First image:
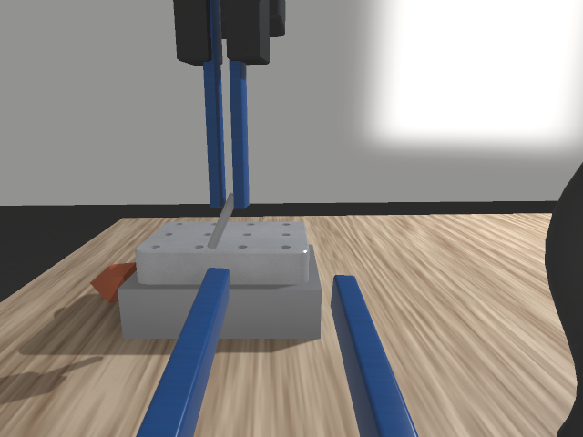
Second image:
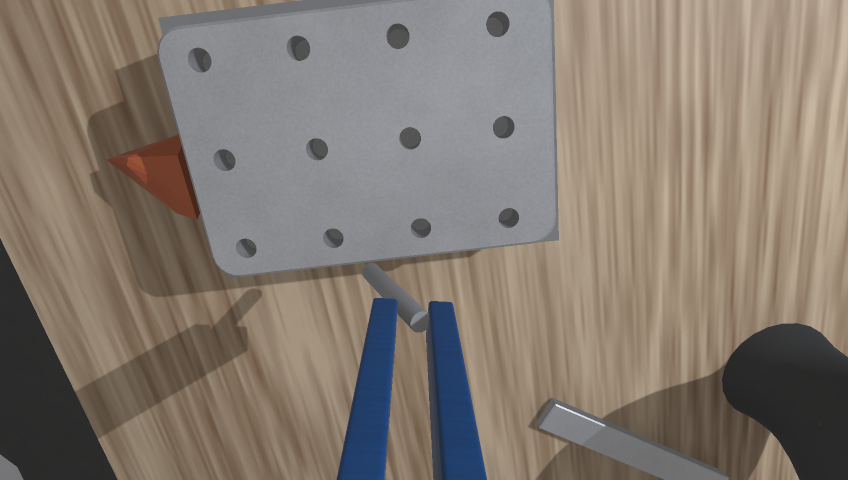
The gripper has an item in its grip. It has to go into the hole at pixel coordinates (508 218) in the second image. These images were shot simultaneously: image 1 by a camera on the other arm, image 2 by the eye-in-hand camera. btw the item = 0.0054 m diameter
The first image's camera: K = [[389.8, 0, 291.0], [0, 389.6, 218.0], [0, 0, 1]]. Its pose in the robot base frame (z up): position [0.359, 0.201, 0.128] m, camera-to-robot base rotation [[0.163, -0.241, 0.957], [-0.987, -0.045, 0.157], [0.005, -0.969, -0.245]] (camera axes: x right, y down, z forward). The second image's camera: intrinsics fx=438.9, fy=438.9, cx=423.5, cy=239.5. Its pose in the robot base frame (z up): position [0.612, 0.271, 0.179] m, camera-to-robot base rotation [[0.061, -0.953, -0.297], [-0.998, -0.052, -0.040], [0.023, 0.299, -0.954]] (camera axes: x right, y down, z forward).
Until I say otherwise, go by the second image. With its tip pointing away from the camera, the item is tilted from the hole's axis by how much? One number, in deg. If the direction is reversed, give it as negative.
-5.4
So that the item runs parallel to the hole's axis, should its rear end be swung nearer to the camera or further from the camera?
Nearer
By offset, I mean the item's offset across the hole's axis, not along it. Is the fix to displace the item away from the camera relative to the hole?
No
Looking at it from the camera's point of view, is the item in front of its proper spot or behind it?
behind
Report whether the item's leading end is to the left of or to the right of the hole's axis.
Left
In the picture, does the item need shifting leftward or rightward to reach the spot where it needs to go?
It needs shifting rightward.
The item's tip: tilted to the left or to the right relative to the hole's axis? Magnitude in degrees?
24.3° left
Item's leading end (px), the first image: [211, 247]
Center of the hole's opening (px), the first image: [285, 247]
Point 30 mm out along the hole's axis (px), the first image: [285, 198]
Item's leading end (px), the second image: [370, 271]
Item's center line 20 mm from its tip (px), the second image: [396, 297]
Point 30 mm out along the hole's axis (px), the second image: [535, 250]
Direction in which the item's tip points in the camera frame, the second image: [-0.44, -0.28, 0.85]
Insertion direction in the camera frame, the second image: [-0.02, -0.30, 0.95]
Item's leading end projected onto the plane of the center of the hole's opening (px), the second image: [371, 267]
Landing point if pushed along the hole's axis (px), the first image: [211, 252]
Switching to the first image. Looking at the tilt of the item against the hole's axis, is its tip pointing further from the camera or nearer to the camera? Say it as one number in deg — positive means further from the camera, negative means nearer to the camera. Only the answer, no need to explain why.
6.2
